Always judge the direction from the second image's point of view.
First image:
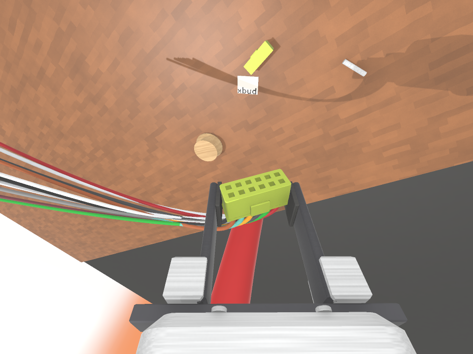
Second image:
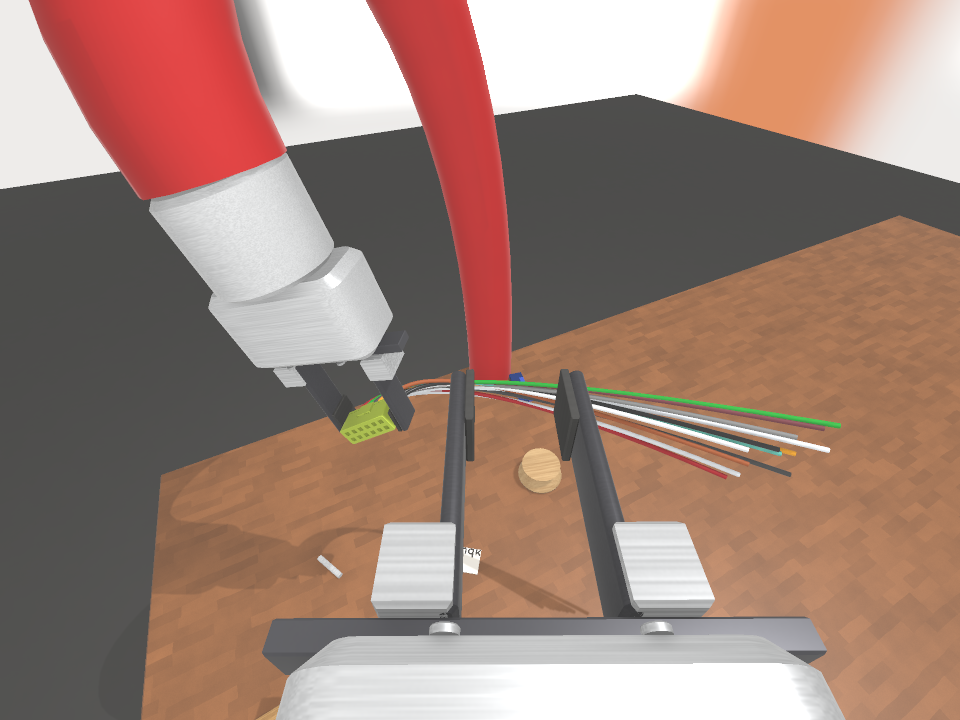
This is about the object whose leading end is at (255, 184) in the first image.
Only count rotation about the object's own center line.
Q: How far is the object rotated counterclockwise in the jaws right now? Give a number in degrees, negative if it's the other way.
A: +17
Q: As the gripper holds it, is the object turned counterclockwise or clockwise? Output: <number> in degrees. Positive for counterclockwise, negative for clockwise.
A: +17
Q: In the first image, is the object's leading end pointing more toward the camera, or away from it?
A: Toward
